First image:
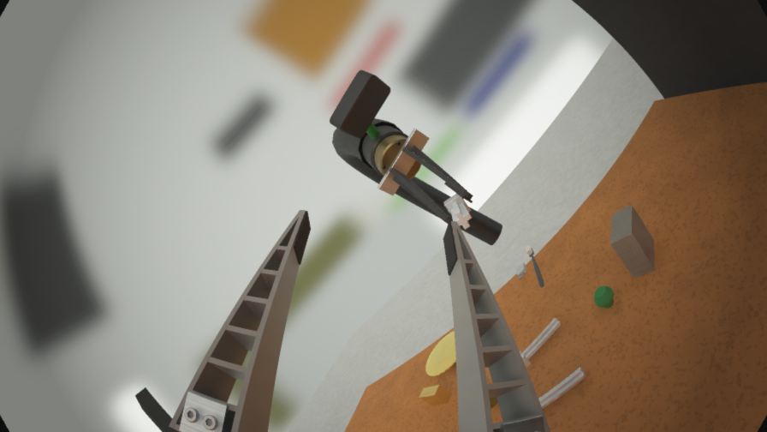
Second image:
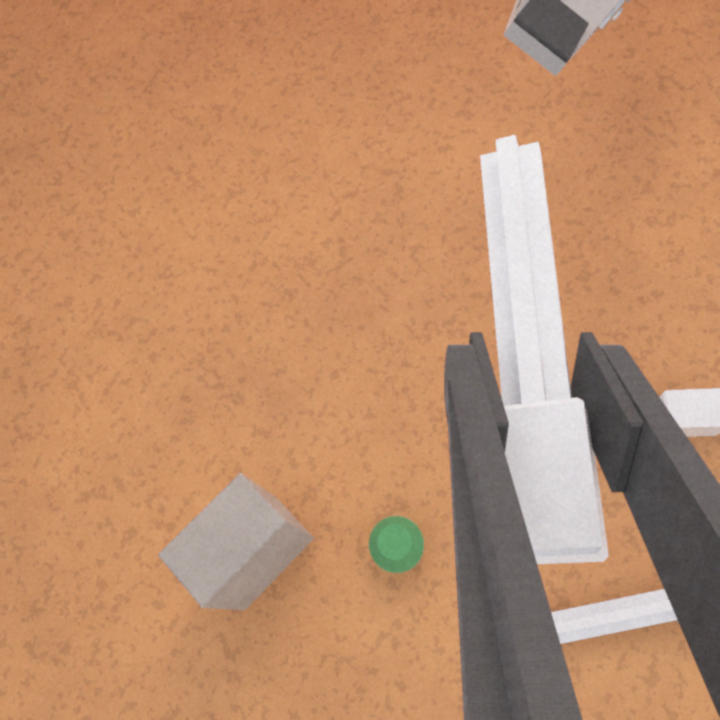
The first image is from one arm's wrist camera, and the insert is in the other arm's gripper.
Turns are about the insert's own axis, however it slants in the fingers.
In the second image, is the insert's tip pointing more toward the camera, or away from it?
Away
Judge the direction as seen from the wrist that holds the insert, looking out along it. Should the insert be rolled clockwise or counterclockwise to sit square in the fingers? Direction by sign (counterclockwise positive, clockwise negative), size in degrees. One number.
-21
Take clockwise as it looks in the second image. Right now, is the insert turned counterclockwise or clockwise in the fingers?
Counterclockwise
